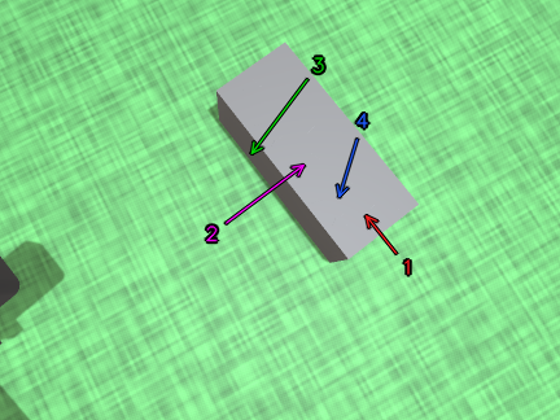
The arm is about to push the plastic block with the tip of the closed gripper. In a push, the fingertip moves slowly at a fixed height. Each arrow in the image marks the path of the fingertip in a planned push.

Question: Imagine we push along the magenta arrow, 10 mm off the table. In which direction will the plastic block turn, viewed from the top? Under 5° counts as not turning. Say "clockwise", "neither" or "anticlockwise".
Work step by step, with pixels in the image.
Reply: The push goes from [226, 223] to [303, 165].
In the image, it goes mostly right.
The center of mass is at [308, 158]. Projected to the push's height, it's at [304, 164].
The push's line passes through the center of mass.
Pushing right, through the center of mass, slides it with almost no turn.
Answer: neither
